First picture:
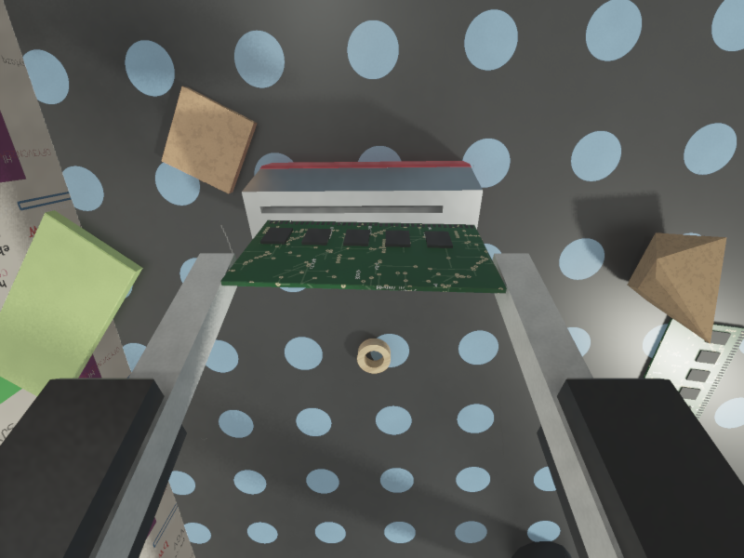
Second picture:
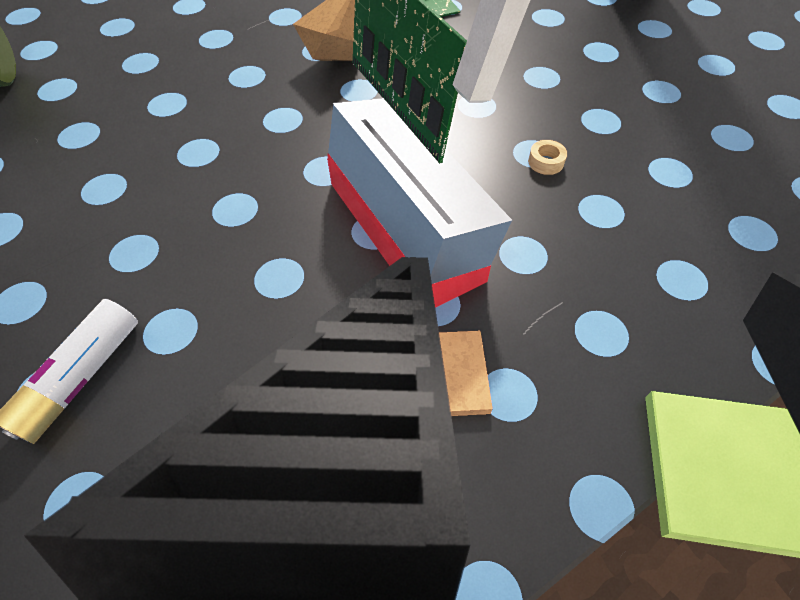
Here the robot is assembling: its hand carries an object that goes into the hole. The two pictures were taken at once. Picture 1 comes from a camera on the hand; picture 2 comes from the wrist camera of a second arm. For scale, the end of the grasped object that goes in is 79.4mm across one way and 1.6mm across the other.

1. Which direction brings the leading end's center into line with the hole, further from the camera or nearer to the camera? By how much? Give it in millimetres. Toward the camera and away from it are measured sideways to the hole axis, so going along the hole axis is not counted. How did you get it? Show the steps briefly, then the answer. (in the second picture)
The second picture: leading end at (393, 109), hole at (403, 167)
The first picture: leading end at (370, 224), hole at (350, 209)
Let g be the gap along the axis, d the offset away from the second picture's camera, and s the offset to the right in the second picture
s ≈ -10.0 mm
In the second picture it looks 22.5 mm out along the axis: 0.83 g + 0.55 d + 0.01 s = 22.5
In the first picture it looks 8.3 mm across the axis (right is positive): 0.91 d - 0.41 s = 8.3
Solving: g = 24.2 mm, d = 4.6 mm
So: 4.6 mm nearer

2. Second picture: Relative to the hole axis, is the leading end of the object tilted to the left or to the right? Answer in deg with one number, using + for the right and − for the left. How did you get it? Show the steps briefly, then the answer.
Leading end at (393, 109)
30 mm back along its center line: (401, 38)
If it were straight, that would be at (408, 37)
The difference has a component of 6.0 px to the left
At about 2.6 px/mm, that's 6.0 / 2.6 = 2.3 mm
Its back end leans asin(2.3 / 30) = 4° that way, so its leading end points to the right
So: +4

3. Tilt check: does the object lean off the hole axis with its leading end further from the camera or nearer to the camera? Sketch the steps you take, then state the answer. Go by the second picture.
If it were straight, the object would be seen about 62° from end-on
It's seen about 59° from end-on
Its back end leans 62 - 59 = 3° nearer to the camera, so its leading end points further from the camera
So: further

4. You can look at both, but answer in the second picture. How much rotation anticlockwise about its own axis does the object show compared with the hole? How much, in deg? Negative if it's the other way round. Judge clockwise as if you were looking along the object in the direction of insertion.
-1
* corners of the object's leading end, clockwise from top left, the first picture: (272, 220), (469, 224), (469, 228), (272, 223)
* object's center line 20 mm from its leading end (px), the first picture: (367, 245)
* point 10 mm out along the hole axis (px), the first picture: (348, 219)
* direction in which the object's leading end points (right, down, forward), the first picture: [0.04, -0.49, 0.87]
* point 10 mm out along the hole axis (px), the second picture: (408, 148)
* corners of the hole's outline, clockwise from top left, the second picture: (359, 119), (366, 118), (454, 222), (448, 224)
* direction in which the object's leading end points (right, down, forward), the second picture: [-0.13, 0.59, 0.79]
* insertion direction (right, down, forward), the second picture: [-0.21, 0.63, 0.75]
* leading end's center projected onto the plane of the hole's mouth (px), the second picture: (384, 156)
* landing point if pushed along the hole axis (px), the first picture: (372, 198)

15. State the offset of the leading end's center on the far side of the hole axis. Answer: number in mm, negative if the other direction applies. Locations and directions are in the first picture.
-6.7

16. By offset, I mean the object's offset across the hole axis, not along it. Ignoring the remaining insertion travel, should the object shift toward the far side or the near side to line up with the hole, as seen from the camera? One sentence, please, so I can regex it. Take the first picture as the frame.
It should shift toward the far side.

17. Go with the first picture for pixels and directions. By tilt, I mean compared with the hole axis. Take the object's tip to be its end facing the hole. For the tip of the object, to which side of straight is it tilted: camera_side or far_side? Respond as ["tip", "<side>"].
["tip", "far_side"]

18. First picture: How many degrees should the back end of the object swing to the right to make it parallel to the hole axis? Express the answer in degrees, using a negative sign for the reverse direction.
+1
